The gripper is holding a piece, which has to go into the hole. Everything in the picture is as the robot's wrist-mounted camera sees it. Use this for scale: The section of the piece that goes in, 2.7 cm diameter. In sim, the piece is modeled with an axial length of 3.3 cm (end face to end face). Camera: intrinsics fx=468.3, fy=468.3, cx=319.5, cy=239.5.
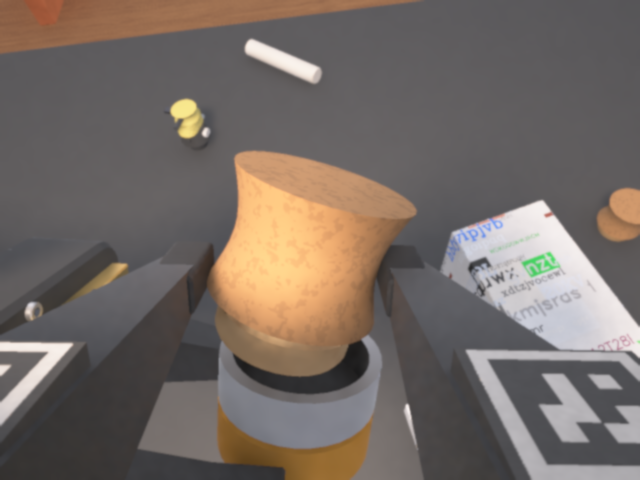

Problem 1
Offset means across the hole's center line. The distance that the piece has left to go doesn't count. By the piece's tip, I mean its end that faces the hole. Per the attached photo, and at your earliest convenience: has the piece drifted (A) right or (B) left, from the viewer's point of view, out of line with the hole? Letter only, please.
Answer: B
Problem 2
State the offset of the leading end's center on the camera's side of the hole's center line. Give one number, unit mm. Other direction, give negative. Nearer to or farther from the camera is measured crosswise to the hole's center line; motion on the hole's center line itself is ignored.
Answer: 3.9
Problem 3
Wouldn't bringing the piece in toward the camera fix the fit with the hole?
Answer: No
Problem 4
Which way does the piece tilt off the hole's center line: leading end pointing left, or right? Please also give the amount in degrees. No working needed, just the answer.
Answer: left, 11 degrees
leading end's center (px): (280, 334)
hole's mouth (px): (301, 349)
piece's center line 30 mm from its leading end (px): (322, 195)
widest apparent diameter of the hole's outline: 137 px
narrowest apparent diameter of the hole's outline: 78 px
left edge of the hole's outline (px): (233, 343)
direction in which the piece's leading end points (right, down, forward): [-0.28, 0.90, 0.32]
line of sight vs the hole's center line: 57 degrees
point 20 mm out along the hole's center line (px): (310, 263)
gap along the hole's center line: 5.6 mm
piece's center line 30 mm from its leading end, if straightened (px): (292, 190)
